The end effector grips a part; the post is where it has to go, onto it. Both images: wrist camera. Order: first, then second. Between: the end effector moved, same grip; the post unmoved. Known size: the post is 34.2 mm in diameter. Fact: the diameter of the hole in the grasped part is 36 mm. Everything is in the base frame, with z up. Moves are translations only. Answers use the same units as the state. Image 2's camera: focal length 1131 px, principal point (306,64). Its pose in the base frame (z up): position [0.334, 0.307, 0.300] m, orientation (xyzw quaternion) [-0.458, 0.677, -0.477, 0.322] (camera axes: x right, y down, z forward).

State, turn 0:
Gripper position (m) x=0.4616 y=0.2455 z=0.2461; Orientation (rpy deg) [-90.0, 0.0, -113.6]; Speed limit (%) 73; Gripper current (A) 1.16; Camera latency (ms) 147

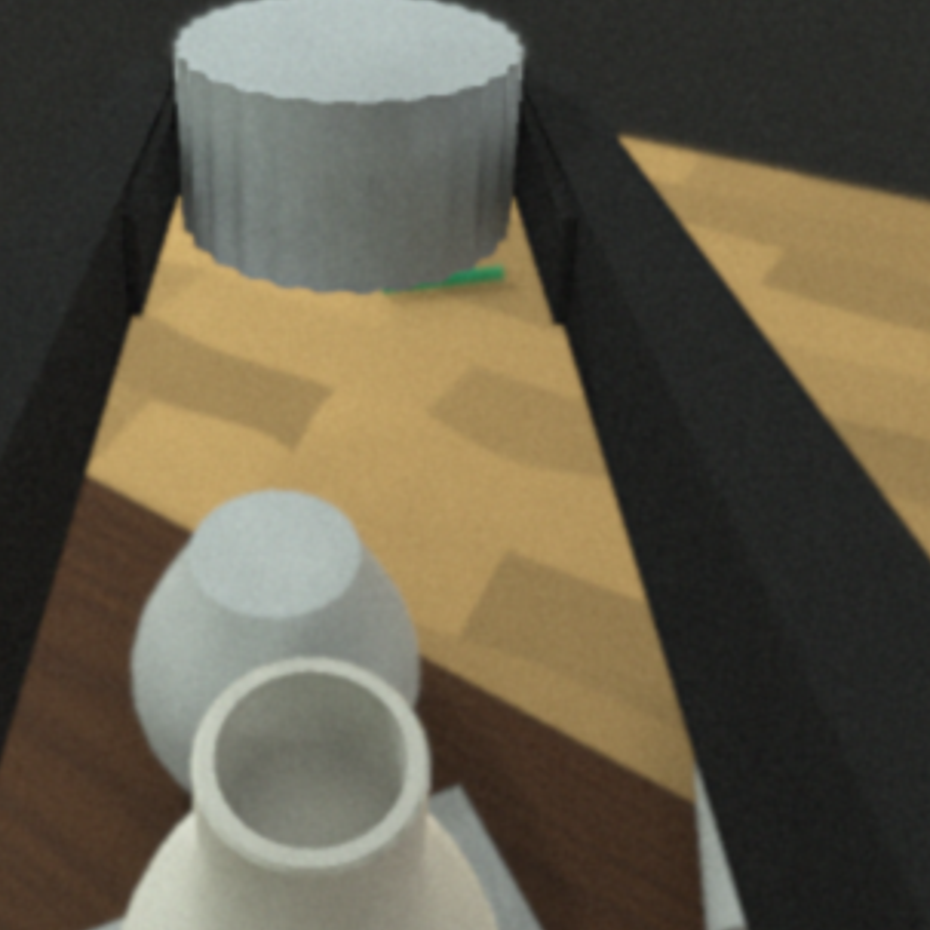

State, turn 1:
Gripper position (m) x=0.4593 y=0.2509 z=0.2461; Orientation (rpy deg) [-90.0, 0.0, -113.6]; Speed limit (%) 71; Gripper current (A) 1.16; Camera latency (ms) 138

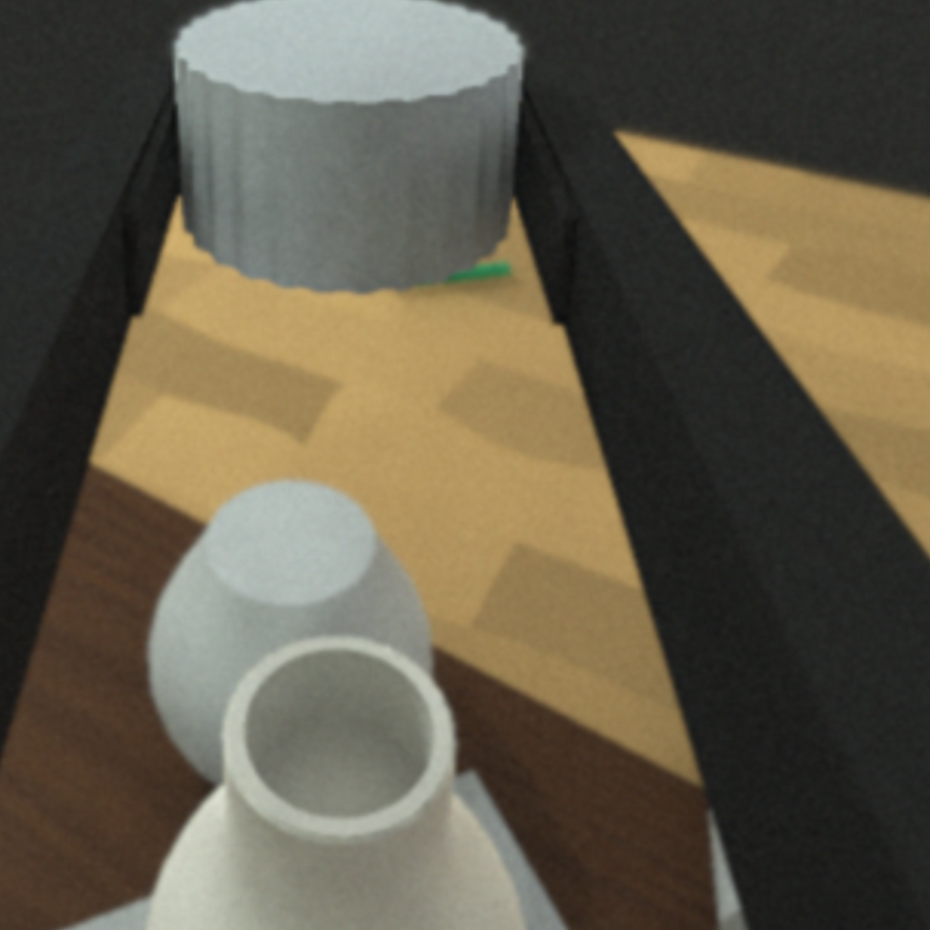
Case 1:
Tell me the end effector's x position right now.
0.4593
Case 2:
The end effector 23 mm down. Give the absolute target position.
x=0.4593 y=0.2509 z=0.2231
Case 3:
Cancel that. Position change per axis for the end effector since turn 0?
x=-0.0023 y=0.0054 z=0.0000
